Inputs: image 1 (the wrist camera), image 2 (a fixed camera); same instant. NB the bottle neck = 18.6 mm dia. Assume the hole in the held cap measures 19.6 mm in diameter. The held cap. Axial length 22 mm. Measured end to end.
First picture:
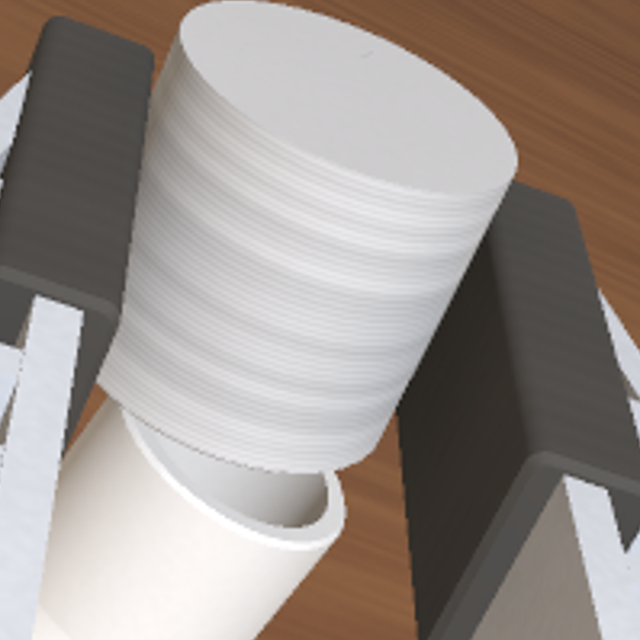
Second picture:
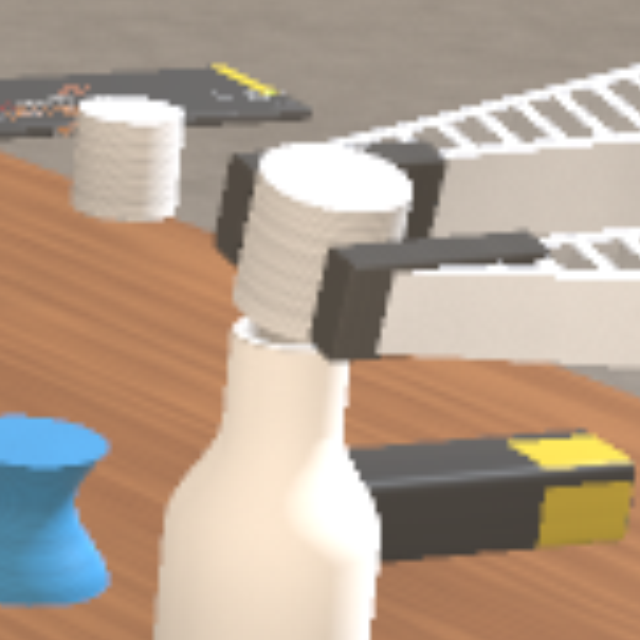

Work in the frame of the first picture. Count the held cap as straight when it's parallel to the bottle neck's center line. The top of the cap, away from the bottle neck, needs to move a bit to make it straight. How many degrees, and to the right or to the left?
11° to the right
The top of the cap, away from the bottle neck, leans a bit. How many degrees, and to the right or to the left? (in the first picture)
11° to the left
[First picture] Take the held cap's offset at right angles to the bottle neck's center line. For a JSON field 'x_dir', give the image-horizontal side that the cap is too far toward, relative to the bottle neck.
left
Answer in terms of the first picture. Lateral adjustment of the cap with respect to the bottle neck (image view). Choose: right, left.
Right
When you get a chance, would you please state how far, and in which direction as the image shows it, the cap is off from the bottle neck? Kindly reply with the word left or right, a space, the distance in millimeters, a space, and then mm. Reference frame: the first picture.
left 4.0 mm
